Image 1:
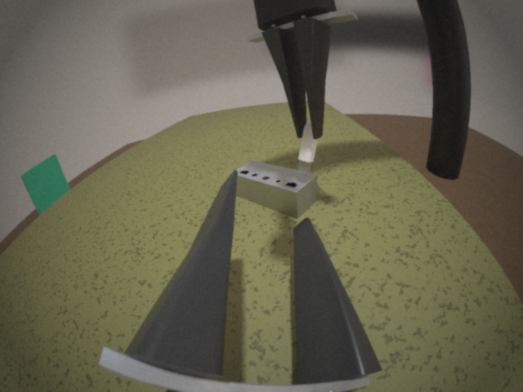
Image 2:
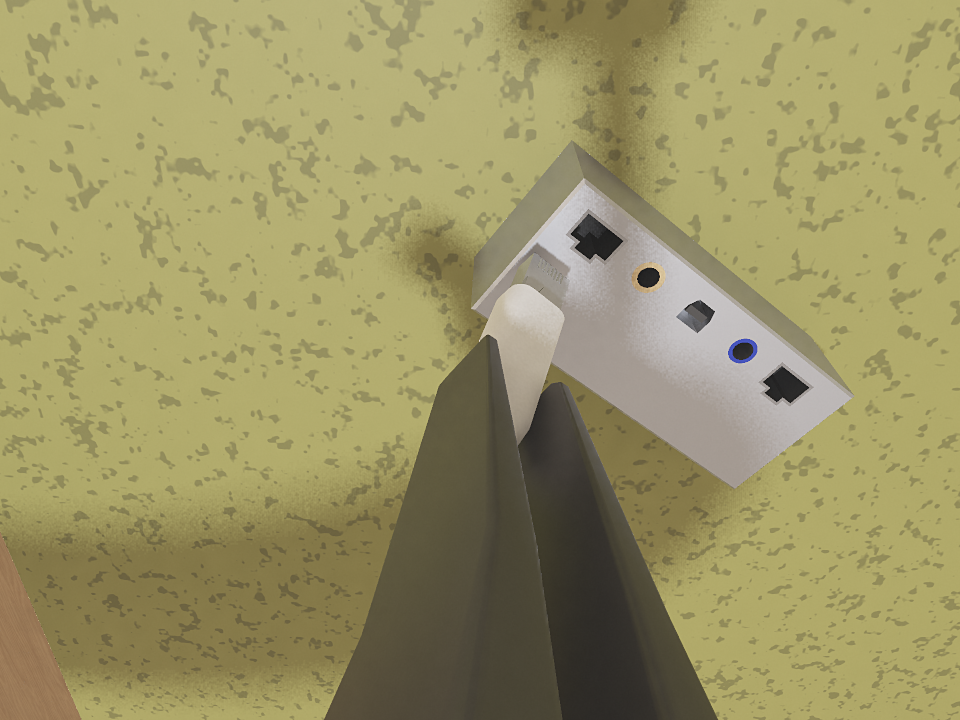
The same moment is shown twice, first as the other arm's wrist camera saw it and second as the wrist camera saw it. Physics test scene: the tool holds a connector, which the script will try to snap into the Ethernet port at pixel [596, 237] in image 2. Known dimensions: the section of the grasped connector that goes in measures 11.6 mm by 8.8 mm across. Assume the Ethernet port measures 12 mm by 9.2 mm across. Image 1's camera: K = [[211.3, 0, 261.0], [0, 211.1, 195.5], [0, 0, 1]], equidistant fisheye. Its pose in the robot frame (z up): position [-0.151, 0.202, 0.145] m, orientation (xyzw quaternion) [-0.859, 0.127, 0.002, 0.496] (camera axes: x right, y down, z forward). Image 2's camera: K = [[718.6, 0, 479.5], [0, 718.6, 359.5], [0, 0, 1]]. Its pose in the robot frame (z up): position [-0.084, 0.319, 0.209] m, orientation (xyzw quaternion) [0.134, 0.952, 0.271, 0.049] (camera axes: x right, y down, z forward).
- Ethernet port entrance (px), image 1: (291, 184)
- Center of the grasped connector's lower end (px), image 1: (302, 174)
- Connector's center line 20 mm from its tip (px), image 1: (306, 156)
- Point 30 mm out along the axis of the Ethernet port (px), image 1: (289, 159)
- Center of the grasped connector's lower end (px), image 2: (544, 273)
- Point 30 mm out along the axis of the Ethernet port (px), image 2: (612, 289)
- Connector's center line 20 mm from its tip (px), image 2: (525, 324)
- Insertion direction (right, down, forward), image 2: [0.02, -0.53, 0.85]
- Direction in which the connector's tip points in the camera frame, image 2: [0.28, -0.67, 0.69]
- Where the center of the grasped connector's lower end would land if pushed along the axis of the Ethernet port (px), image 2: (542, 258)
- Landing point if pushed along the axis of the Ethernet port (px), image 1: (303, 181)
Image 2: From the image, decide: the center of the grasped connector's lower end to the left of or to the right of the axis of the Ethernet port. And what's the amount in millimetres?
Left, 14.7 mm
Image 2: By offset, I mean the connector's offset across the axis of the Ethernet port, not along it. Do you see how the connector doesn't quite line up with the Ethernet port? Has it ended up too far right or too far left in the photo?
It's ended up too far left.
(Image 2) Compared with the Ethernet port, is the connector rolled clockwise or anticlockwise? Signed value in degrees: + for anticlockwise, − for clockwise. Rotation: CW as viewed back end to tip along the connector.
0
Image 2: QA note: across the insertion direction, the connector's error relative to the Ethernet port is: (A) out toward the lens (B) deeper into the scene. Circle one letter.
B
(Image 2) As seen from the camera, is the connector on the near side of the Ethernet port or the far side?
far
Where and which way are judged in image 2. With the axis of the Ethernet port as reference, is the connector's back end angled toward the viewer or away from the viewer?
Away
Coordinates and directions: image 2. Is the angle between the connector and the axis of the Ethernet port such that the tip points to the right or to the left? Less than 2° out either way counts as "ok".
Right
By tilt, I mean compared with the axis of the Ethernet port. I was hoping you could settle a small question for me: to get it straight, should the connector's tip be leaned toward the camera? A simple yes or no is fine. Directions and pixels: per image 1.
No
